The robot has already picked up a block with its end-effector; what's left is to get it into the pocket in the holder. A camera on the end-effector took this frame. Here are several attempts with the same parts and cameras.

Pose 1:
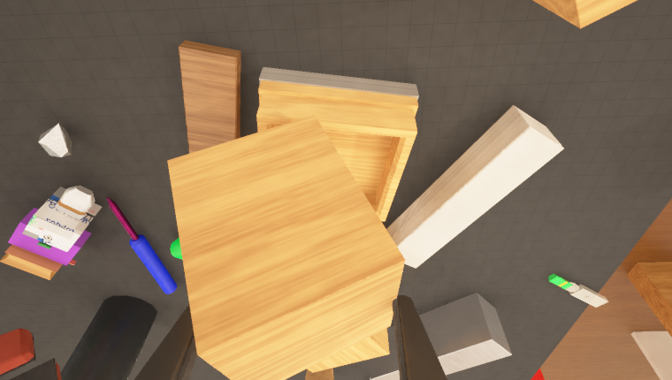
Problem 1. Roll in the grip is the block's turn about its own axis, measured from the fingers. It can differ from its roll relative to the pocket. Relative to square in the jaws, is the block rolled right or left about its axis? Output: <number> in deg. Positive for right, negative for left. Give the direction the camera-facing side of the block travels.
-1
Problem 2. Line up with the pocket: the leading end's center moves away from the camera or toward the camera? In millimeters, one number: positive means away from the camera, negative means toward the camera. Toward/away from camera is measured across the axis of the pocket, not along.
10.2
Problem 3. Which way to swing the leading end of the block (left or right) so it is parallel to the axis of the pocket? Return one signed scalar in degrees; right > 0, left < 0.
25
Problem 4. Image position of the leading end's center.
[260, 183]
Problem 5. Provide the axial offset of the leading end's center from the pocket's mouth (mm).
18.2 mm

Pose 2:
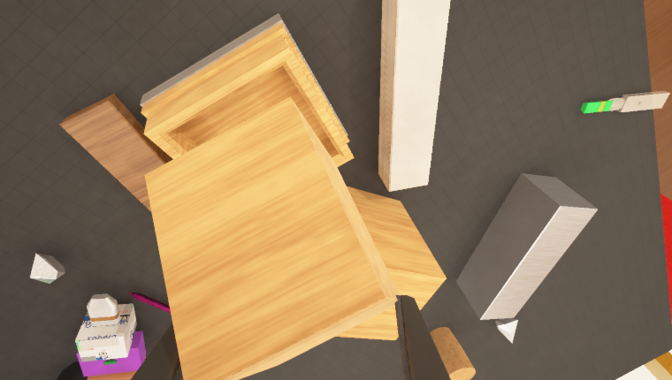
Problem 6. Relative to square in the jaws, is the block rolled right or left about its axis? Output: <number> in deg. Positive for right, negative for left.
-14
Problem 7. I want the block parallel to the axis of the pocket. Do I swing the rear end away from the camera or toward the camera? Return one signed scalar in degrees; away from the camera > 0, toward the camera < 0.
-19
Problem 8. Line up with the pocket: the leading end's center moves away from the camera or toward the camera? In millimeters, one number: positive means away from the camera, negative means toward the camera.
8.5
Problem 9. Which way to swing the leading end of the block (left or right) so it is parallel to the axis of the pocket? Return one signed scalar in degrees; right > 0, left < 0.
8
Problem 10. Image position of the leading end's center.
[255, 166]
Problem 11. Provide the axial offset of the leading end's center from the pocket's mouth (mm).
23.8 mm

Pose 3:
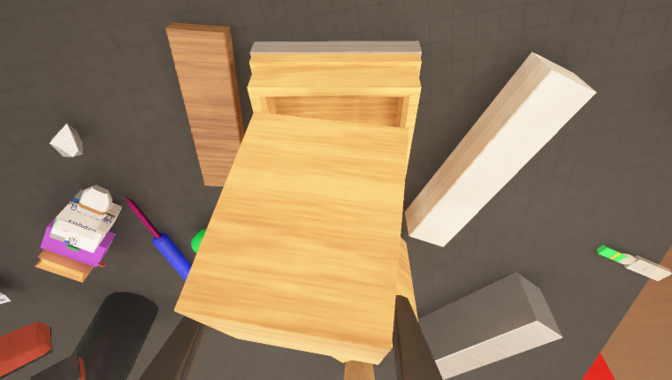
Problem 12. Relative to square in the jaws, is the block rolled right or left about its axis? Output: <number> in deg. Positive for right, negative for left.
-1
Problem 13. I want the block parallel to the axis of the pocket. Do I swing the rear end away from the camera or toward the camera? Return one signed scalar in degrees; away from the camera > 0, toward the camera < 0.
-11
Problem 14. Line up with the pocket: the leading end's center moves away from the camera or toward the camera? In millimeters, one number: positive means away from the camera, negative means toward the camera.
8.8
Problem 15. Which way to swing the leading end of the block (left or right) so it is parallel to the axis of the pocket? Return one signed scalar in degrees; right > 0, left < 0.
-8
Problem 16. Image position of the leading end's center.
[333, 163]
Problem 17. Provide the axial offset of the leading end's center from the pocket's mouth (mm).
16.9 mm

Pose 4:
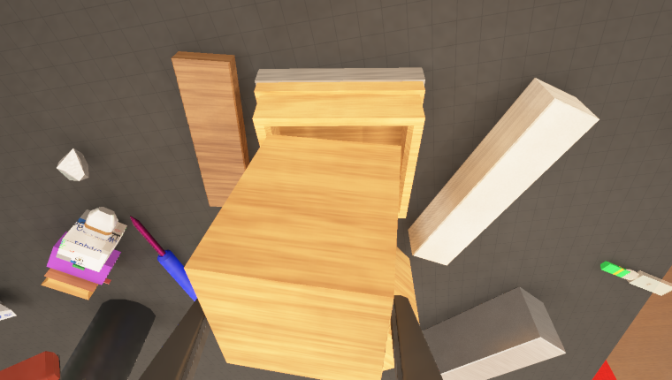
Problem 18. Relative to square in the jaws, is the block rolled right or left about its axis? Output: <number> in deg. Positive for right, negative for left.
1
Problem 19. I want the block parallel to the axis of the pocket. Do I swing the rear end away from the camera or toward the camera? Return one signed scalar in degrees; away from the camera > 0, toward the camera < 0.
9
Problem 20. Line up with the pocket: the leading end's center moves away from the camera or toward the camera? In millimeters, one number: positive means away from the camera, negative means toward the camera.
-0.8
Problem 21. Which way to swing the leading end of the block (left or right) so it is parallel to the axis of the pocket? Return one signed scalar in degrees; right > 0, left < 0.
-8
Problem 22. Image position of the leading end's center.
[334, 190]
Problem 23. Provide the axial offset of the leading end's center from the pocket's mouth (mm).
8.5 mm

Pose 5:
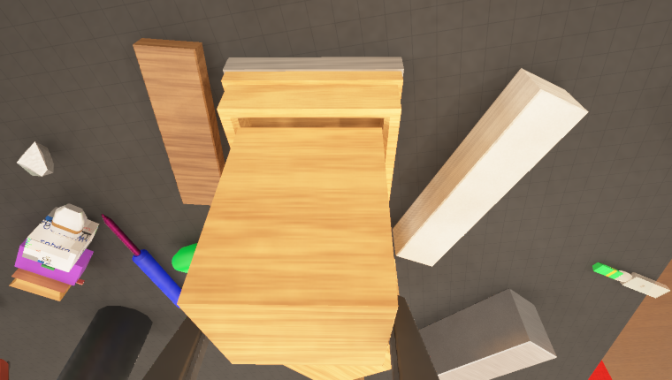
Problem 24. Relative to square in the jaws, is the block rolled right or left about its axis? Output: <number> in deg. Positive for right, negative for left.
0
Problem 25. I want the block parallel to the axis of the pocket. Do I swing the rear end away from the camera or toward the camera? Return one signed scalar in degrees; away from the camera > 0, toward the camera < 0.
0
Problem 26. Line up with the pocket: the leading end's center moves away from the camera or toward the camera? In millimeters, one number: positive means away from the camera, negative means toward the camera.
0.0
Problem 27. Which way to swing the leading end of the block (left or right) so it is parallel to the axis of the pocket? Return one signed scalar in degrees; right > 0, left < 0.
0
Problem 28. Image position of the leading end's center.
[315, 175]
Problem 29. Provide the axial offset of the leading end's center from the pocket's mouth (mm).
2.5 mm

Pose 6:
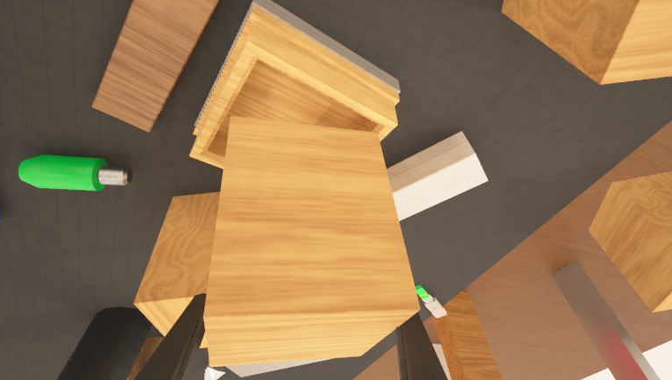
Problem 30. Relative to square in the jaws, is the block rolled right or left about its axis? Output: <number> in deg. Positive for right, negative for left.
16
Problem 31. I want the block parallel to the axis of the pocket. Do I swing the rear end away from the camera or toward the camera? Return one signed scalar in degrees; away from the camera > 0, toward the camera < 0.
-2
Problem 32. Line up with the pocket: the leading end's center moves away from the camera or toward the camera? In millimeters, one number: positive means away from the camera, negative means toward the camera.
-3.0
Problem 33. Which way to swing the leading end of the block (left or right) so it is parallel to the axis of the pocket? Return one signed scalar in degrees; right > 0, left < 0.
6
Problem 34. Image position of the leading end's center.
[296, 170]
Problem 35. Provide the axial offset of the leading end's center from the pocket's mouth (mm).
14.3 mm

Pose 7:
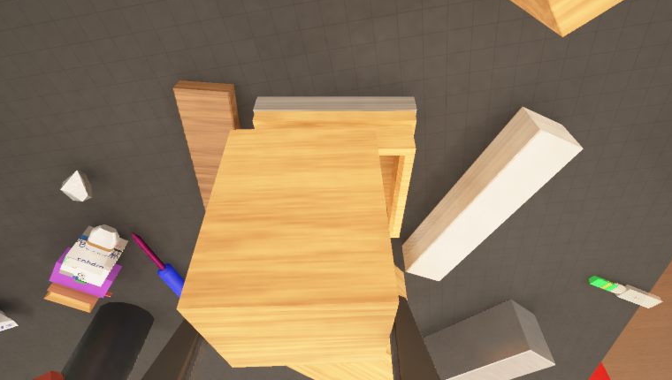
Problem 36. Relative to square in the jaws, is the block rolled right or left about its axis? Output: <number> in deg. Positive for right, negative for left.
0
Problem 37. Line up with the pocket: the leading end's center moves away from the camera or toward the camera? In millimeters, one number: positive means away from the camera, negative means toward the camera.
19.7
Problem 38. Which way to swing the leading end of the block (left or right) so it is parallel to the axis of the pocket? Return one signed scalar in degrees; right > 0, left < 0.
3
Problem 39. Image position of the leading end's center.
[309, 175]
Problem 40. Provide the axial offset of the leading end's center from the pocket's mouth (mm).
3.0 mm

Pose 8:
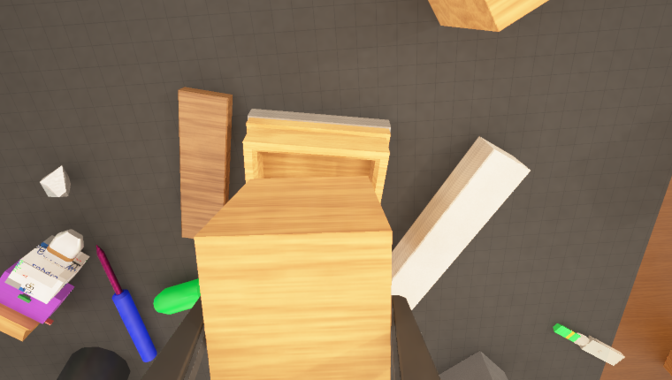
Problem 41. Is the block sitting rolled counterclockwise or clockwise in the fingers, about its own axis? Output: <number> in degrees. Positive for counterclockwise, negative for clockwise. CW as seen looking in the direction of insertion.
1
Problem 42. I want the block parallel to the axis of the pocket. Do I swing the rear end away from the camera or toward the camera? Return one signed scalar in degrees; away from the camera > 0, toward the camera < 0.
20
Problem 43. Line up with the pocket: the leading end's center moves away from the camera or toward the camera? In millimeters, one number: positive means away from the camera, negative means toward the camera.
-3.9
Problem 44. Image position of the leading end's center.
[311, 232]
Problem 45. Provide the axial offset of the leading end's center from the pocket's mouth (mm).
16.1 mm
